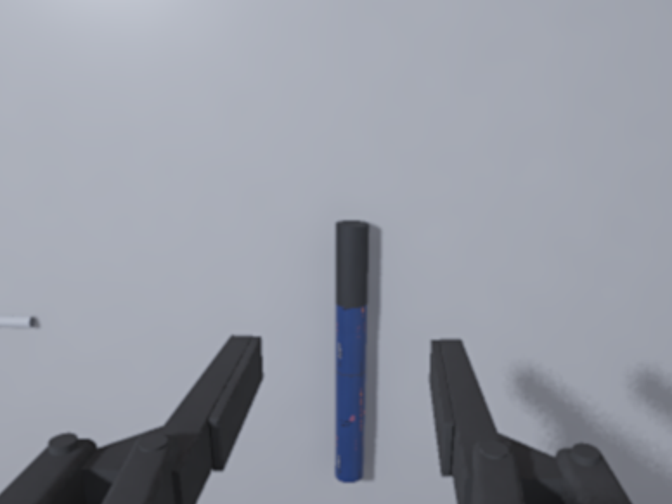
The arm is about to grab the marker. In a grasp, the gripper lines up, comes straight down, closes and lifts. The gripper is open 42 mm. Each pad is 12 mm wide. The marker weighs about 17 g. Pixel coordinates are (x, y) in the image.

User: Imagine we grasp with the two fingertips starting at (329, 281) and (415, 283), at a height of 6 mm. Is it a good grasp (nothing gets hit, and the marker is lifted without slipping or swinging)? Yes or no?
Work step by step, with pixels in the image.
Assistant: Way in: clear.
The fingers overlap it by 10 mm from their tips.
Width at the pads: 16 mm
Once gripped, the pads press on it head-on.
Weight: about 17 g
Center of mass: (350, 357), 40 mm horizontally from the middle of where it's gripped
The pads can hold that.
Answer: Yes
